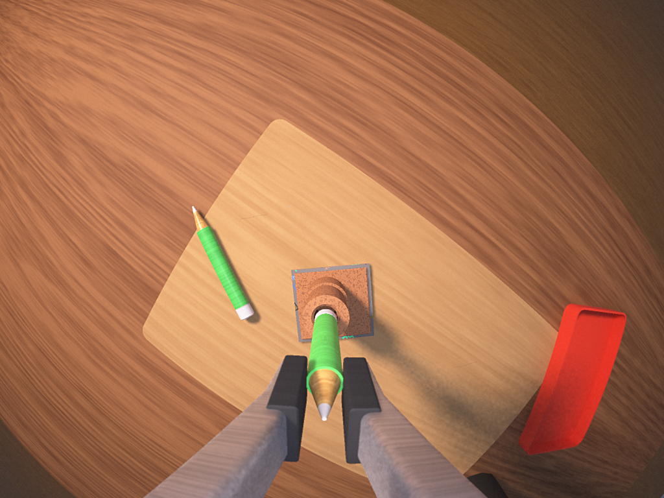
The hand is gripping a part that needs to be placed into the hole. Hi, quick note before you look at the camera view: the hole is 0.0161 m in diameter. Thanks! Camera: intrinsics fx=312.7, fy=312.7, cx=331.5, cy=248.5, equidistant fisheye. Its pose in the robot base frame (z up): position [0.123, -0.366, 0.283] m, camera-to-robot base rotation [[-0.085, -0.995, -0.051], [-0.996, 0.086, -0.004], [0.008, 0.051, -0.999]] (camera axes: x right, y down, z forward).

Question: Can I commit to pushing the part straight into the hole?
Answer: Yes. It's lined up and straight, so slide it straight in.
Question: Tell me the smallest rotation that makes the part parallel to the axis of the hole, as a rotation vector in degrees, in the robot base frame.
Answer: [0, 0, 0]
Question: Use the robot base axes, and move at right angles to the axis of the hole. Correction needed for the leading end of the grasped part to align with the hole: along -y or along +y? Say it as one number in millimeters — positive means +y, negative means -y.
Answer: 0.0
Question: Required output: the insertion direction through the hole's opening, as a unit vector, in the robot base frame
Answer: [0.00, 0.00, -1.00]
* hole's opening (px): (325, 318)
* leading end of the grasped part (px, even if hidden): (325, 319)
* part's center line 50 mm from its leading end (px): (325, 345)
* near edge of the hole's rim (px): (326, 306)
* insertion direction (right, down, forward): [-0.01, -0.05, 1.00]
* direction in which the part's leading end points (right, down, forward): [-0.01, -0.05, 1.00]
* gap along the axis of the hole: 1.1 mm
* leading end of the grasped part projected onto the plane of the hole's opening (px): (325, 318)
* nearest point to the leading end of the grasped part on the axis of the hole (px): (325, 318)
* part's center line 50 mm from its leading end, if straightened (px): (324, 345)
